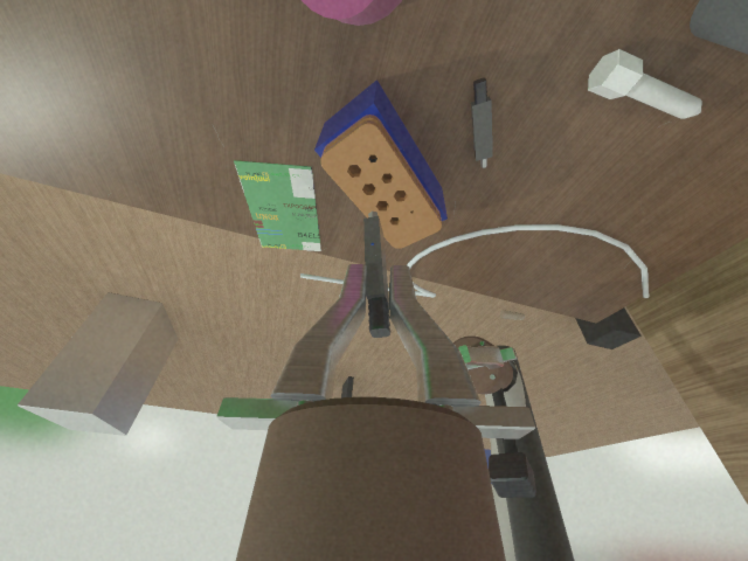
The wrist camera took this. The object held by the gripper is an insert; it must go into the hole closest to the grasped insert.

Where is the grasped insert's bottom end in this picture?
(373, 214)
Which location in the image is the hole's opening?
(373, 158)
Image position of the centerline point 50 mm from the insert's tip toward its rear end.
(378, 297)
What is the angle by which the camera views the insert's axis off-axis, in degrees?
42 degrees
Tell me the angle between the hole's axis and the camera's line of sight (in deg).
28 degrees
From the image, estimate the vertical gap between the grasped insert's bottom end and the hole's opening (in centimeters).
6.38 cm
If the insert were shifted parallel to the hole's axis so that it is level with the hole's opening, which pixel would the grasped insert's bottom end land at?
(378, 153)
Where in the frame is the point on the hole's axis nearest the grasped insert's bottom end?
(366, 219)
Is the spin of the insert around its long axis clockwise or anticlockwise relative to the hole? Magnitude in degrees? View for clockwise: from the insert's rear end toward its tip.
Hard to tell from this view: probably between 51 degrees clockwise and 15 degrees clockwise. I'd look again from closer, or from another side.
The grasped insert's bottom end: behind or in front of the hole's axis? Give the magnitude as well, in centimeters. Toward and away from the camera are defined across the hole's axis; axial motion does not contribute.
In front, 0.37 cm
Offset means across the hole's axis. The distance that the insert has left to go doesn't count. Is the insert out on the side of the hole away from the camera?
No
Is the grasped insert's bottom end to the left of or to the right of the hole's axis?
Right
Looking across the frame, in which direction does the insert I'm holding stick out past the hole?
To the right.
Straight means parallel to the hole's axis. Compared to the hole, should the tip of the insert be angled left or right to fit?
Right.
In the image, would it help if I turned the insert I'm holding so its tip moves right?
Yes
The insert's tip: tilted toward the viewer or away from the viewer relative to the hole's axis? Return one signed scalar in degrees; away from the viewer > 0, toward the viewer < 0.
-4
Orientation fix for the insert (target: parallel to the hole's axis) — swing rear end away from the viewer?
No
